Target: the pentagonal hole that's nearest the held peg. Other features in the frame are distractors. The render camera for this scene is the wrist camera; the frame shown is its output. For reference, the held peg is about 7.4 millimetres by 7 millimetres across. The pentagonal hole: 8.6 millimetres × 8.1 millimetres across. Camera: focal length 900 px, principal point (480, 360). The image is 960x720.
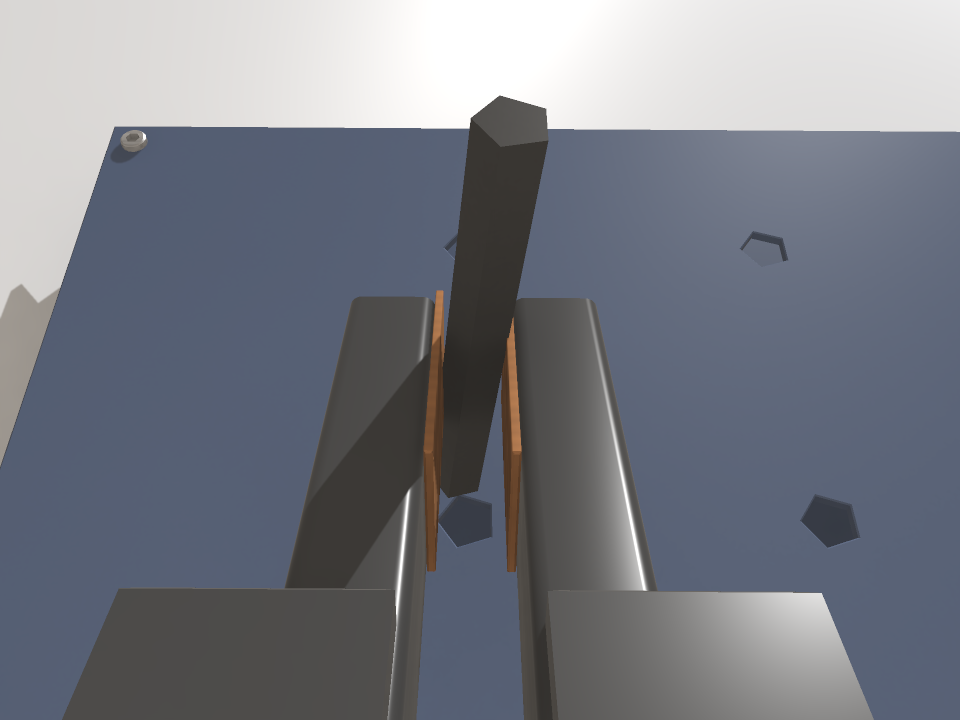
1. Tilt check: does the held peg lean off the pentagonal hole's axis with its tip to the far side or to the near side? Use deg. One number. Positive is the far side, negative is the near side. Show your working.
If it were straight, the held peg would be seen about 27° from end-on
It's seen about 30° from end-on
Its rear end leans 30 - 27 = 3° to the far side, so its tip points to the near side
Answer: -3
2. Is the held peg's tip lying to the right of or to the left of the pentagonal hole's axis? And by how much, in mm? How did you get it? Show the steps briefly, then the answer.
Tip at (456, 476), pentagonal hole at (466, 520)
Gap along the axis ≈ 7.6 mm
Pushed straight in, it lands at (457, 499)
Its miss has a component of 9.2 px left
Scale that way ≈ 6.51 px/mm
Offset = 9.2 / 6.51 = 1.4 mm
Answer: 1.4 mm left
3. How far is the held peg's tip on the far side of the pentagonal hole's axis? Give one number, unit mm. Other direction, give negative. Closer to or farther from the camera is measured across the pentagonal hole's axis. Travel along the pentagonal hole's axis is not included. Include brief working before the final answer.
Tip at (456, 476), pentagonal hole at (466, 520)
Gap along the axis ≈ 7.6 mm
Pushed straight in, it lands at (457, 499)
Its miss has a component of 21.4 px to the far side
Scale that way ≈ 5.97 px/mm
Offset = 21.4 / 5.97 = 3.6 mm
Answer: +3.6
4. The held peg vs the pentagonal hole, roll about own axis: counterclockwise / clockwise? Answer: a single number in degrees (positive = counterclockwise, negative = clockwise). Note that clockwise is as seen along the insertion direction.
0
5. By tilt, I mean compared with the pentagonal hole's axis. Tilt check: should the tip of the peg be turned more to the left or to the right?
right
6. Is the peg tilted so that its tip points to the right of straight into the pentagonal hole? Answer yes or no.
no
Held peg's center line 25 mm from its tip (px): (472, 376)
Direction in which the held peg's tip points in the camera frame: [-0.10, 0.60, 0.79]
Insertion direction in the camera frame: [-0.01, 0.57, 0.82]
